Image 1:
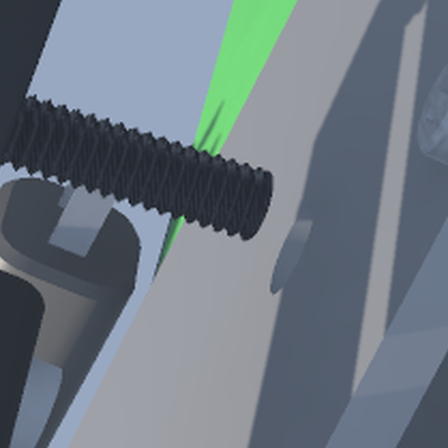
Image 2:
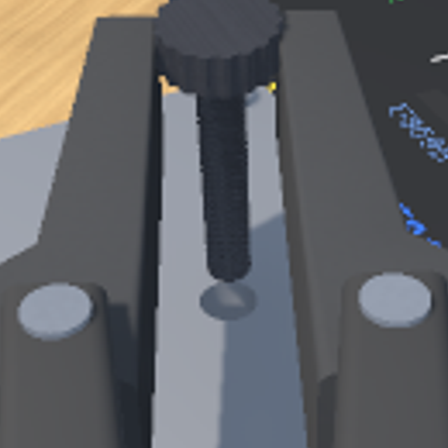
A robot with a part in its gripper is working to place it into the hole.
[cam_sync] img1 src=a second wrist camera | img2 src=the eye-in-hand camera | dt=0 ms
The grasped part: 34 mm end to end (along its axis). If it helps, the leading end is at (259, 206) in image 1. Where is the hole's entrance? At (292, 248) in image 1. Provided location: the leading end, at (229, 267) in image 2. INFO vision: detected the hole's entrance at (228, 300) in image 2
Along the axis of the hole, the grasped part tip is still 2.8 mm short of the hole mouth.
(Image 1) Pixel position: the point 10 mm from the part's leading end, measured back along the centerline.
(115, 160)

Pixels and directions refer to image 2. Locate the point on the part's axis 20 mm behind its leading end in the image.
(222, 130)

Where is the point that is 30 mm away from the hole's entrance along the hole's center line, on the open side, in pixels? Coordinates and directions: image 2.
(222, 67)

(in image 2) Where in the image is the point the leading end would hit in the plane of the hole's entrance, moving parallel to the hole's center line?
(229, 286)

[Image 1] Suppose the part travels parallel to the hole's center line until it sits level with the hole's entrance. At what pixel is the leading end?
(297, 222)

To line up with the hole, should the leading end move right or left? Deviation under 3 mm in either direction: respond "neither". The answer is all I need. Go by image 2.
neither

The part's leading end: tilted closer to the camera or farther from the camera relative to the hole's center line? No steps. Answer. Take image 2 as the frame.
Farther

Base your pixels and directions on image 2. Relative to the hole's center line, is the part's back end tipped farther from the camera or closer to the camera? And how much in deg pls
7 degrees closer

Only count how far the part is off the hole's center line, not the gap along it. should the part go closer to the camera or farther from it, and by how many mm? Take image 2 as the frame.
closer to the camera, 2 mm

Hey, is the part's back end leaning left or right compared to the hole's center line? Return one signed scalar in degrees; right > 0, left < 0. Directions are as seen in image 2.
-1

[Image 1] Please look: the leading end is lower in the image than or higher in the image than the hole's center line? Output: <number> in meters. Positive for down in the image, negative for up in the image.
-0.002

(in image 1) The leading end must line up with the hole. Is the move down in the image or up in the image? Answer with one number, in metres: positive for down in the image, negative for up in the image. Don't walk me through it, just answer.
+0.002

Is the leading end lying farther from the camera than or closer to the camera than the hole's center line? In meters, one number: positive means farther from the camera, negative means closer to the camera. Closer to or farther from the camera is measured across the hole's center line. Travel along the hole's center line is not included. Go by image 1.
+0.002
